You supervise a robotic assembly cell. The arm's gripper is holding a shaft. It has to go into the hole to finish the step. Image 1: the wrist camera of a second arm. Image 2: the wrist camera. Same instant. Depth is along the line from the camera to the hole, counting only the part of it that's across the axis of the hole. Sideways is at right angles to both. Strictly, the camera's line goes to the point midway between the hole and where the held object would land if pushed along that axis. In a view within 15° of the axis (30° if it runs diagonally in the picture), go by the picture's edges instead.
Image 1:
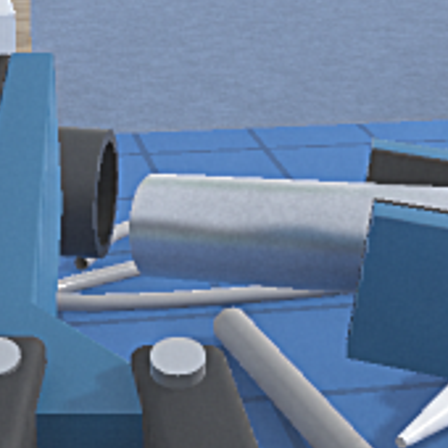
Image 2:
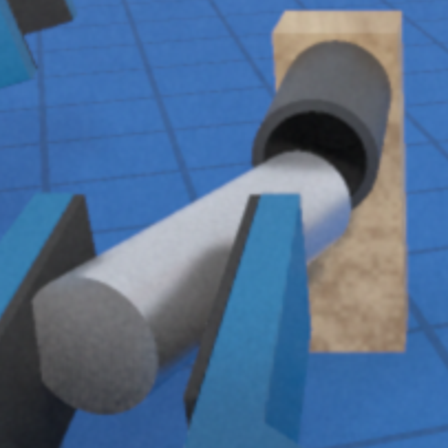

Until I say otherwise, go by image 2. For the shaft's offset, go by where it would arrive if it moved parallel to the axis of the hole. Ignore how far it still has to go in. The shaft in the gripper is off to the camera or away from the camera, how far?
Away from the camera, 4.8 mm.

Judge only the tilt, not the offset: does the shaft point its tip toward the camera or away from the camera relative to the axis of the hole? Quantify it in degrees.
1 degree away
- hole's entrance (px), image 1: [106, 193]
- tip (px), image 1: [151, 225]
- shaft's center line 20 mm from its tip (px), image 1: [264, 232]
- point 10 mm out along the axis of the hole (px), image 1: [165, 197]
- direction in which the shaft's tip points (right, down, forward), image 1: [-0.91, -0.03, 0.41]
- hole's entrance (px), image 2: [315, 160]
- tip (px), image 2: [301, 202]
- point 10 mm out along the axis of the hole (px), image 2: [308, 181]
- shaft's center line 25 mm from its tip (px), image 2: [235, 247]
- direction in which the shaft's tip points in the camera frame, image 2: [0.26, -0.31, 0.91]
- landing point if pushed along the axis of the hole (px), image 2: [307, 185]
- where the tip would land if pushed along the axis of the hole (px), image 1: [105, 222]

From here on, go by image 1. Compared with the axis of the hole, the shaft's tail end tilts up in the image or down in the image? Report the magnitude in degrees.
0 degrees

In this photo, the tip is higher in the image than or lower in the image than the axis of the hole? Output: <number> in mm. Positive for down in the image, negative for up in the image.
4.8

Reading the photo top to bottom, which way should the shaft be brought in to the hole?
Toward the top
